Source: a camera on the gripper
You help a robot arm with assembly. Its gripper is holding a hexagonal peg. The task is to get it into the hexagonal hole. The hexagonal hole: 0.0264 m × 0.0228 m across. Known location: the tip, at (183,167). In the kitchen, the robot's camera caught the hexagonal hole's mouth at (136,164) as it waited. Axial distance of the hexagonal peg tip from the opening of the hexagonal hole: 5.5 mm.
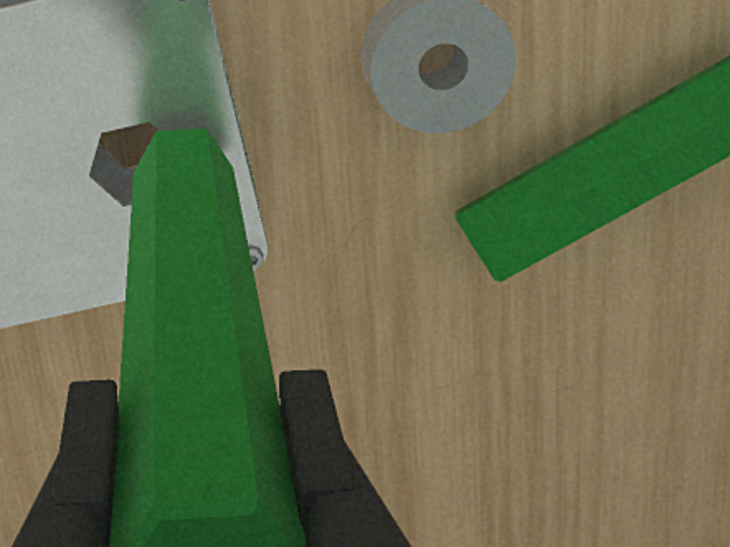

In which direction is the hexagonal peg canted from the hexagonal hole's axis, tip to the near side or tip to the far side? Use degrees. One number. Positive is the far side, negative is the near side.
+4

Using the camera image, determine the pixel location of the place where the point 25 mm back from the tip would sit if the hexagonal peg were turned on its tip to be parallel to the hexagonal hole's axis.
(186,221)

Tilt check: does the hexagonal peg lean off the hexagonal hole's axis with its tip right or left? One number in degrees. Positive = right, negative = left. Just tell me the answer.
0

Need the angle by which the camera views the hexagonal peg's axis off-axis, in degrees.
25

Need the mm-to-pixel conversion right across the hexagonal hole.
3.7

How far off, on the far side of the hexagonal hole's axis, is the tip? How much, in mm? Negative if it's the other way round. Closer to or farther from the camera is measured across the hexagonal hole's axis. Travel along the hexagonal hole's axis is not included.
-2.0

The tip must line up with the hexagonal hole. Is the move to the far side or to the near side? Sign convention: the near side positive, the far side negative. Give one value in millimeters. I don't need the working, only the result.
-2.0

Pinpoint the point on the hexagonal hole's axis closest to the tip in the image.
(135,175)

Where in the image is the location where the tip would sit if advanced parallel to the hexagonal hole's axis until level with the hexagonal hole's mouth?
(182,157)

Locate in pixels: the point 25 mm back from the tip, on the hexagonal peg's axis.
(186,214)

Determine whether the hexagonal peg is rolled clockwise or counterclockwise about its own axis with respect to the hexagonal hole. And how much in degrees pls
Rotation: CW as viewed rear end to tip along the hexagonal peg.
11 degrees clockwise

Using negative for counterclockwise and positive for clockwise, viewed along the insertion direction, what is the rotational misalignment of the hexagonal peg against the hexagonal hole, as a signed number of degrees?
+11°

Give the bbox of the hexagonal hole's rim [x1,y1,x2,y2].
[90, 123, 182, 205]
